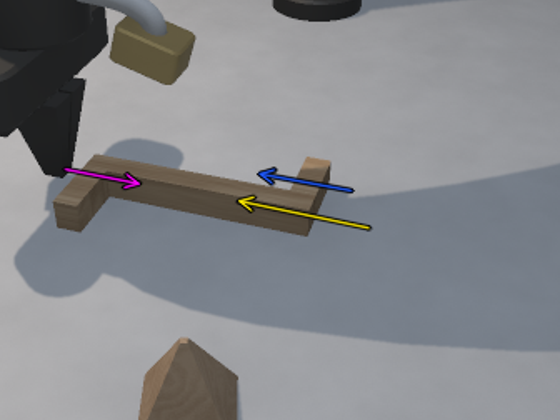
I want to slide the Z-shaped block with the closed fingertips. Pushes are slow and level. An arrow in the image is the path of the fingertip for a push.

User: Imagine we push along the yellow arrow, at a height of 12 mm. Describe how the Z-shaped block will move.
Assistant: It slides along with almost no turn.
